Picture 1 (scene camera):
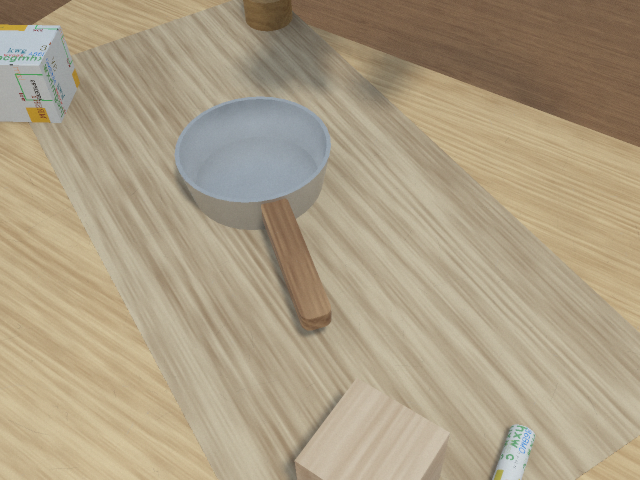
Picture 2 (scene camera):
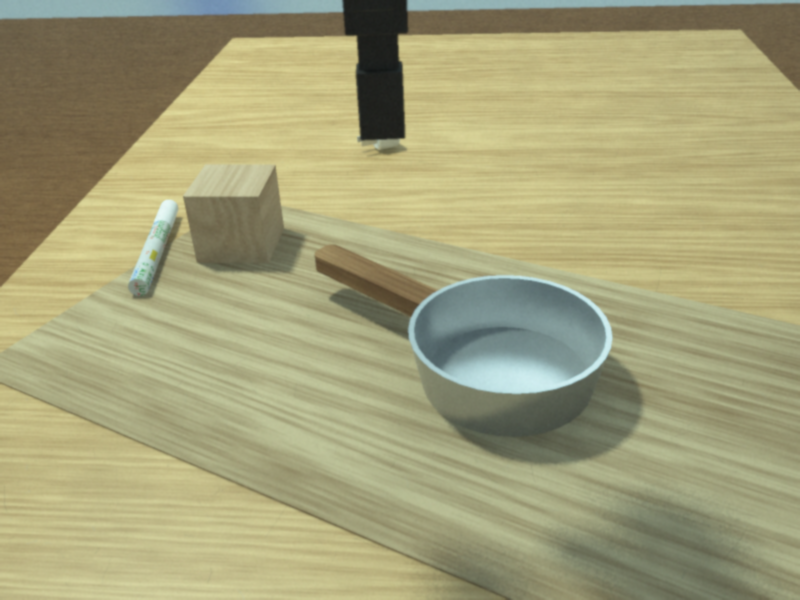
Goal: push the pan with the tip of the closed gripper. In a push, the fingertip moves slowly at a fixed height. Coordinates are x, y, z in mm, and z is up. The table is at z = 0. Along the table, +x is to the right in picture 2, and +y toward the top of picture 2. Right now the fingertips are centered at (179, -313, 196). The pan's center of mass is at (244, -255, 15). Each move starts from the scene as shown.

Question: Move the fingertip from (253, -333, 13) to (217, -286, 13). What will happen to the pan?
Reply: It slides, and turns clockwise by about 25° (seen from above).

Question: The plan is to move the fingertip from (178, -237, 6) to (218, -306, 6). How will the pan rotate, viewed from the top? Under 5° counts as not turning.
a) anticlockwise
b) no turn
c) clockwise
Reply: a

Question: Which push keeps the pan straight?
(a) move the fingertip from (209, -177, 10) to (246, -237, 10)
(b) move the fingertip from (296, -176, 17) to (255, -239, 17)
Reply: (b)

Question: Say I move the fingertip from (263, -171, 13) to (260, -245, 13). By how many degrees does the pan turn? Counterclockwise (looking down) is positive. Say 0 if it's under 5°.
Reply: -8

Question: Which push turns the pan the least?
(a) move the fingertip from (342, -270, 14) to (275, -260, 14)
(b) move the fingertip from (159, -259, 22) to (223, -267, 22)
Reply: (a)
